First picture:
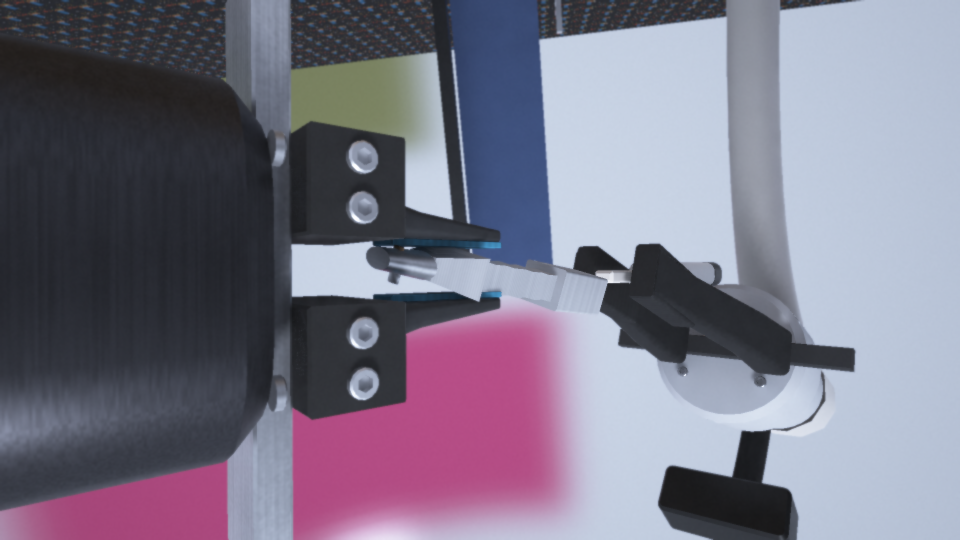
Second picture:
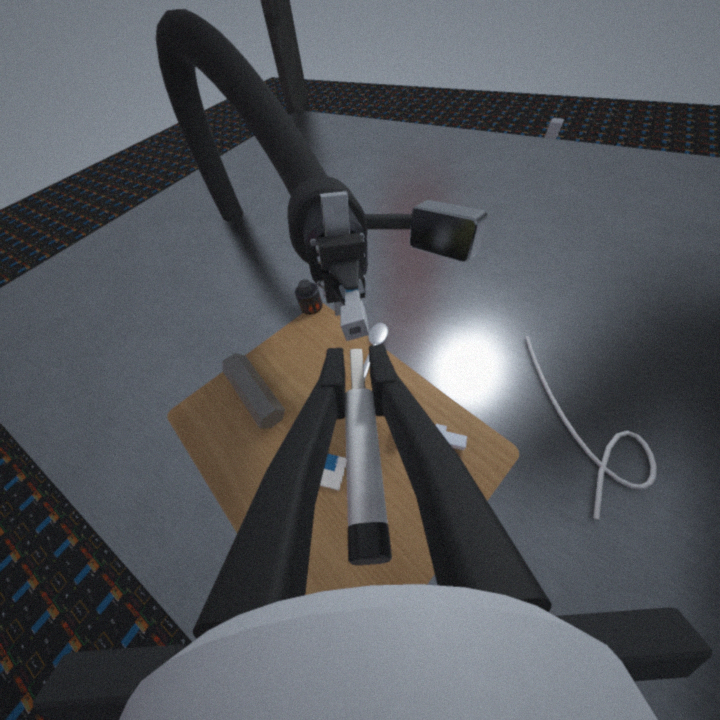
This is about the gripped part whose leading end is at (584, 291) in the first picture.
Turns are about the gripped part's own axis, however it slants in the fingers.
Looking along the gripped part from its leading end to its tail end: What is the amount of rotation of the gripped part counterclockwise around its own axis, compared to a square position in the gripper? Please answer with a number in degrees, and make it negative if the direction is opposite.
14

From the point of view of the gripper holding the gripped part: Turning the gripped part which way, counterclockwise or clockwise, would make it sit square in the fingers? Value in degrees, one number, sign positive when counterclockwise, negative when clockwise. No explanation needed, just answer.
14

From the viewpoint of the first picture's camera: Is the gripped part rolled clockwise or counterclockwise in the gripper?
clockwise
